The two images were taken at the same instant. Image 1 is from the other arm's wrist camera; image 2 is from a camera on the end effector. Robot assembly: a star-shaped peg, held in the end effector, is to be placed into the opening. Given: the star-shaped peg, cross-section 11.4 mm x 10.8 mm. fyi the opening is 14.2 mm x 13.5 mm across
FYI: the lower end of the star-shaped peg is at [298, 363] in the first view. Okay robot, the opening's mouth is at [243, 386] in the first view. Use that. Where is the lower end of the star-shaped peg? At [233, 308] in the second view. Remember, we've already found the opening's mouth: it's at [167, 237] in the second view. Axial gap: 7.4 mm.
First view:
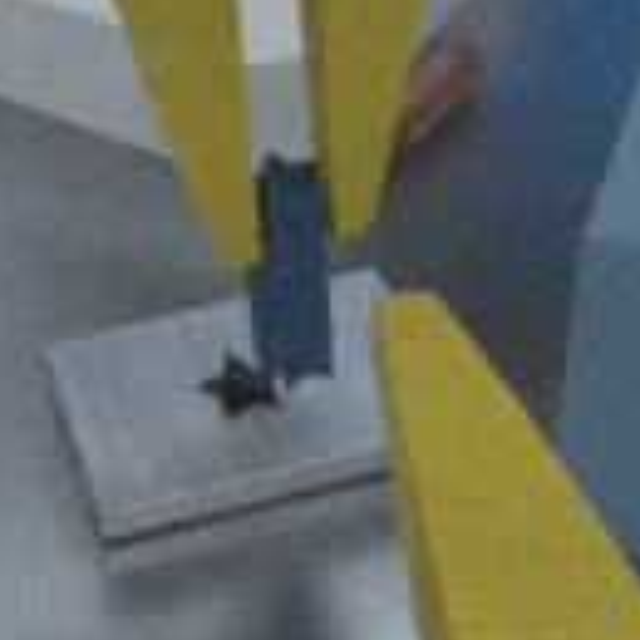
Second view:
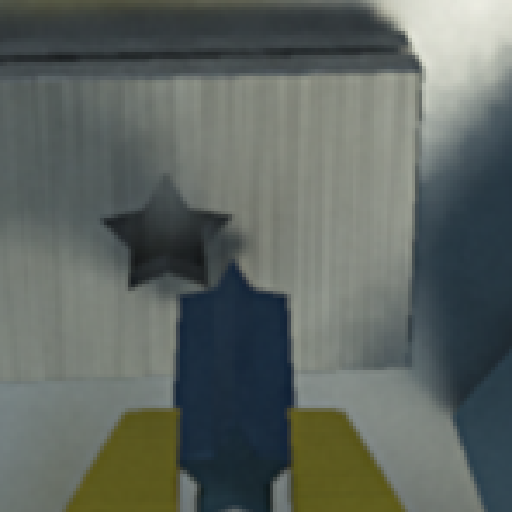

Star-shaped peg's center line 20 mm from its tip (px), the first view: [289, 258]
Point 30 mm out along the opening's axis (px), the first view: [239, 228]
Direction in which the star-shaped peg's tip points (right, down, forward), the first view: [0.11, 0.71, 0.70]
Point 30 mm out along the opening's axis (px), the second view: [178, 367]
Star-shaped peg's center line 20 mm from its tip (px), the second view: [234, 400]
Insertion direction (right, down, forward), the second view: [-0.07, -0.48, 0.87]
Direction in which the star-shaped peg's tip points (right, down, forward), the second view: [-0.01, -0.49, 0.87]
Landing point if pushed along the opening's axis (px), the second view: [229, 279]
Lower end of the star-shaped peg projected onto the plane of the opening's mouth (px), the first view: [298, 399]
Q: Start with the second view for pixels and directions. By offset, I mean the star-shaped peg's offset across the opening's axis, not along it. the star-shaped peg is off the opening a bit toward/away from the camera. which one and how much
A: away, 6 mm
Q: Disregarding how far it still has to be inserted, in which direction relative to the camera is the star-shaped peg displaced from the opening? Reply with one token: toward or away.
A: away
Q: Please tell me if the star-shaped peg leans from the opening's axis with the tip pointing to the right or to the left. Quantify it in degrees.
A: 4° right
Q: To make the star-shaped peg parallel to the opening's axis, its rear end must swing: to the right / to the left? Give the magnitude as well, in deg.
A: 4° right
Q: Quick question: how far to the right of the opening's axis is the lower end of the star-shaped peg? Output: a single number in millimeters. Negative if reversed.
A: 6
